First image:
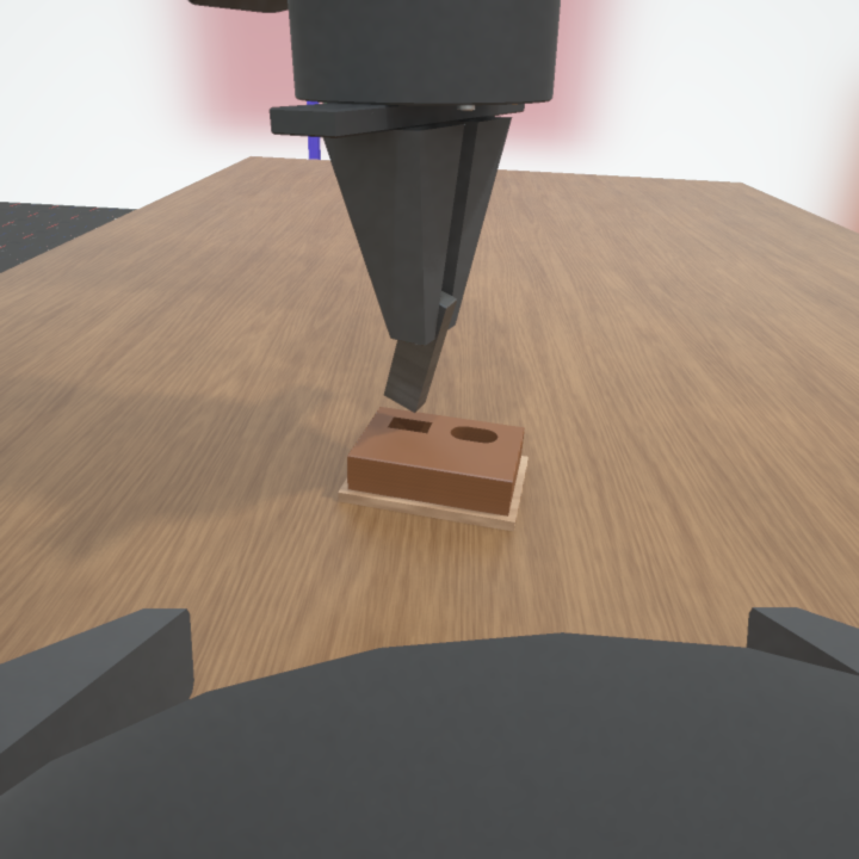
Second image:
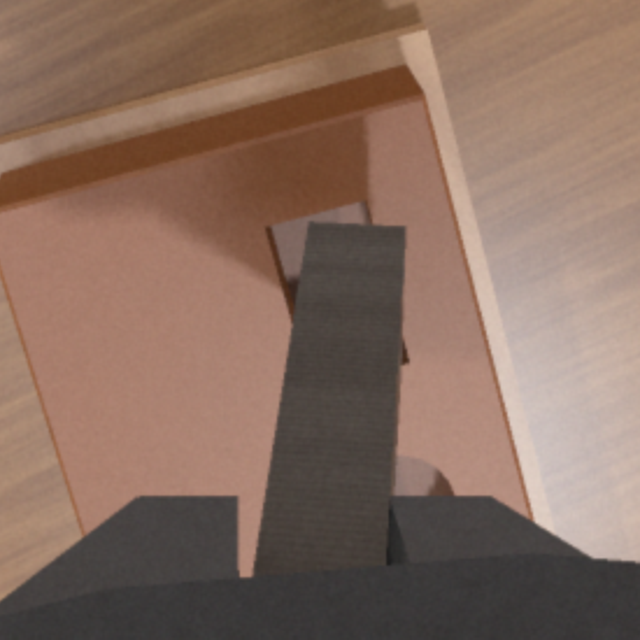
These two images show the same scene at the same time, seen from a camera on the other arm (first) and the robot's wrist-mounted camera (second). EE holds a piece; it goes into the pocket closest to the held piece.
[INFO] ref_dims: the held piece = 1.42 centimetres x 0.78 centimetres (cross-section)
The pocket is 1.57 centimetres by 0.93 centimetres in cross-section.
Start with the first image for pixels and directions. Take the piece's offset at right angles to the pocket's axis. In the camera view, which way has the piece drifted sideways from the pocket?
To the left
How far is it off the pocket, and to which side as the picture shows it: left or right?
2.6 mm to the left
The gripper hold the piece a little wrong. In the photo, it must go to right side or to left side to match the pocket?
Right side
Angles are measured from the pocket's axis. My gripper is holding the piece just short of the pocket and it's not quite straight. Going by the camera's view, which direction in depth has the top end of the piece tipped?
Toward the camera
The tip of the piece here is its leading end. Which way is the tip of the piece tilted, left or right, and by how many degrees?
Left, 11 degrees
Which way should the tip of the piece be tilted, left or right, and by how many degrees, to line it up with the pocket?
Right, 11 degrees
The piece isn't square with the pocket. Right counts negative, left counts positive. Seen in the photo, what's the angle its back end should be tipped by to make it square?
11°
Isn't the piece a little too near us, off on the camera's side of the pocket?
No
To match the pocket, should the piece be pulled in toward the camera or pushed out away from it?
Pulled in
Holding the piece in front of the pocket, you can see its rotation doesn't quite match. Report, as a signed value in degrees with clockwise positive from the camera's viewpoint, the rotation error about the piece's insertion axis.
+15 degrees
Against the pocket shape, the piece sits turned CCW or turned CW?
CW
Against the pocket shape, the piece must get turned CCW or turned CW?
CCW
